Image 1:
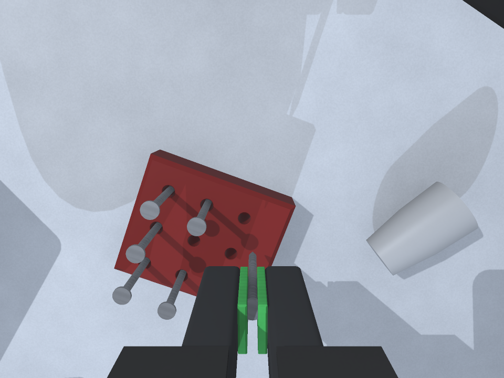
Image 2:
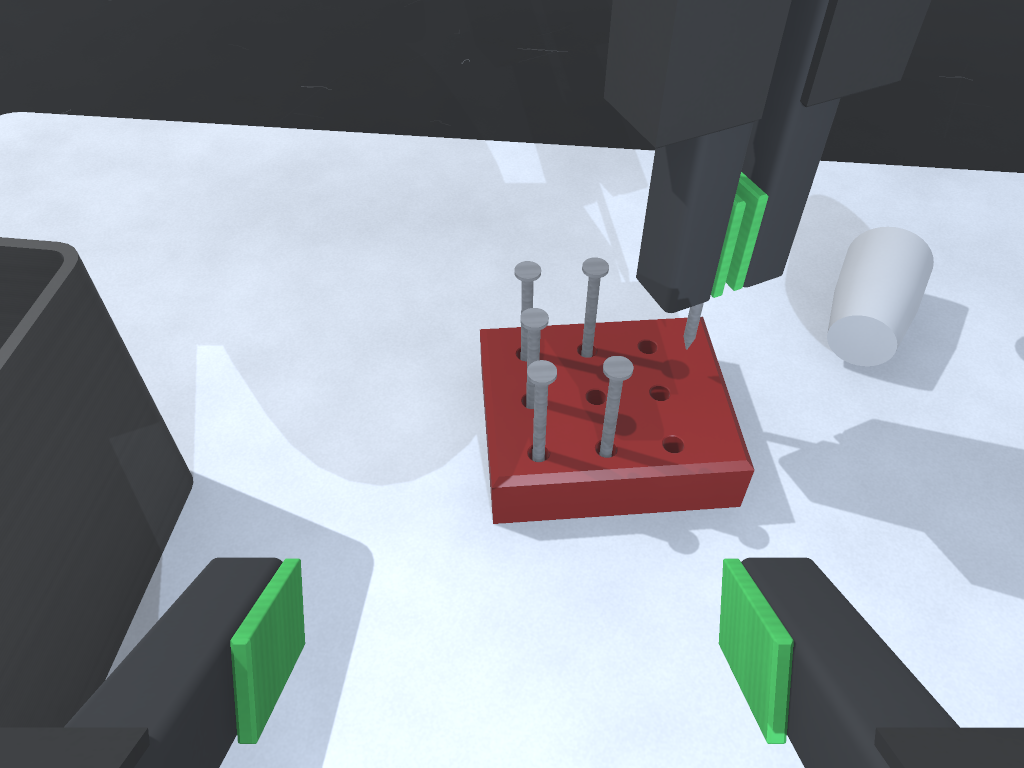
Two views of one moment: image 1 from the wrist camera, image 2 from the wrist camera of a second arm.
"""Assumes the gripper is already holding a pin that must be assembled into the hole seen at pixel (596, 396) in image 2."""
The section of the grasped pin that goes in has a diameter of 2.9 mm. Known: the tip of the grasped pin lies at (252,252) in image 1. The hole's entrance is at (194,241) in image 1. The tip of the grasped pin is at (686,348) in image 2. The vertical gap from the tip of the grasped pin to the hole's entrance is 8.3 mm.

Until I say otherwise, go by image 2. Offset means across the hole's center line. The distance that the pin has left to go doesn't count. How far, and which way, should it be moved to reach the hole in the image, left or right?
20.0 mm left
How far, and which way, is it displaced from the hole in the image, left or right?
20.0 mm right
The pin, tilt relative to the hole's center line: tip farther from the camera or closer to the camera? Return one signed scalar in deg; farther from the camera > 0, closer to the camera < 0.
0.0
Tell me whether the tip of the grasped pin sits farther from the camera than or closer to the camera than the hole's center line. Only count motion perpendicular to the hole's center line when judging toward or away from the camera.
farther
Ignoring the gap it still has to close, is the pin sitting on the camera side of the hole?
No
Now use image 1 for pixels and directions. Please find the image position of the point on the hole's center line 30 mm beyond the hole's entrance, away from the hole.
(180,271)
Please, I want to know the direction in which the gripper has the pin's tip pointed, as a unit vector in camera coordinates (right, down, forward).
[0.00, -0.20, 0.98]
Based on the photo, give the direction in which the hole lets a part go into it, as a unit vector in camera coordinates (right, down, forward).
[0.00, -0.20, 0.98]
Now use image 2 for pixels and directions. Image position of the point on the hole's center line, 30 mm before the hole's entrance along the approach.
(606,310)
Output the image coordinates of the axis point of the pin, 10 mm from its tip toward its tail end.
(693,320)
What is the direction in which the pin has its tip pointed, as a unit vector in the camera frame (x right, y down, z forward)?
[0.00, 0.66, 0.75]
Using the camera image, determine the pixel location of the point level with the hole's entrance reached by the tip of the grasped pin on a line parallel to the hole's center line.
(681,371)
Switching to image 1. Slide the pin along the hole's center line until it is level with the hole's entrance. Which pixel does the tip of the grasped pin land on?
(252,244)
